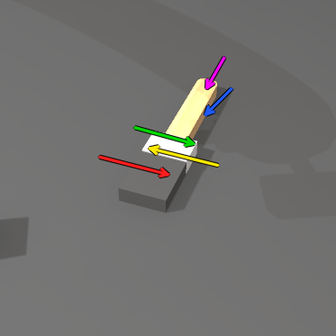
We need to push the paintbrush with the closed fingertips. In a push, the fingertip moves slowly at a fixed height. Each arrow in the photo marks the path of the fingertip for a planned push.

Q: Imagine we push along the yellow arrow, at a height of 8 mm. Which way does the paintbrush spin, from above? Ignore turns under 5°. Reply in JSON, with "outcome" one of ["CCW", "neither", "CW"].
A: {"outcome": "CW"}
